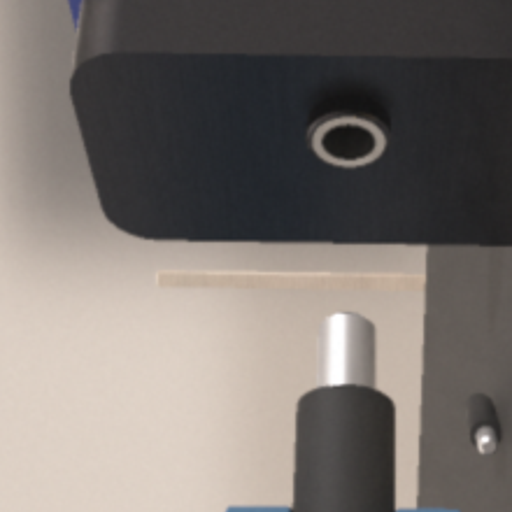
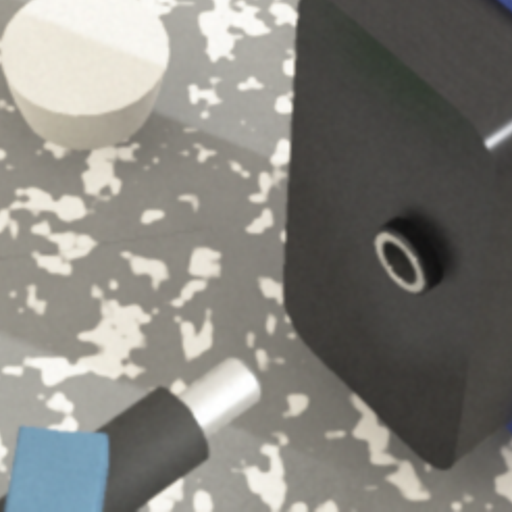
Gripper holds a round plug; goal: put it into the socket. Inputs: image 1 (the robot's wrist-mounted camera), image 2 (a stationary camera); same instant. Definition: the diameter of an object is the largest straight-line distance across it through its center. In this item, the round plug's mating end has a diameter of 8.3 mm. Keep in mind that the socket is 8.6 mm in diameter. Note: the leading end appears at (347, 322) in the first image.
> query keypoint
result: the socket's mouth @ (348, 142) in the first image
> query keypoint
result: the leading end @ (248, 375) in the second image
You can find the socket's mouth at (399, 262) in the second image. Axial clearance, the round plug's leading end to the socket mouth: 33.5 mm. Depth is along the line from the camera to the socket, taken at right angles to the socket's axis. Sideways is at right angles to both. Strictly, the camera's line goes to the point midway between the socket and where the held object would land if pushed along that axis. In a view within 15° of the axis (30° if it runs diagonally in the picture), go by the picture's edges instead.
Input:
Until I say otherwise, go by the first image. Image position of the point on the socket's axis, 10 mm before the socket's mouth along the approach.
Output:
(347, 193)
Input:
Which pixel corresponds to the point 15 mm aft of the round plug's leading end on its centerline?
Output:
(345, 414)
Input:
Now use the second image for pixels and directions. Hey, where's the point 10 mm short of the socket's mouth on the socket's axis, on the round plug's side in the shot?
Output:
(354, 294)
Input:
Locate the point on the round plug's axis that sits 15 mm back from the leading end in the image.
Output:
(176, 427)
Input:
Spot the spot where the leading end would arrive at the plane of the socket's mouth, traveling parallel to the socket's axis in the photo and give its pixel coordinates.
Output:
(401, 265)
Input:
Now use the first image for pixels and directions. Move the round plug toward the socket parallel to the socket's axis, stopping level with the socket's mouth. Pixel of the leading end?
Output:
(350, 139)
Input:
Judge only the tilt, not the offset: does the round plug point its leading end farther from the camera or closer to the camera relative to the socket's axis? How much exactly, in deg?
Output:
0°
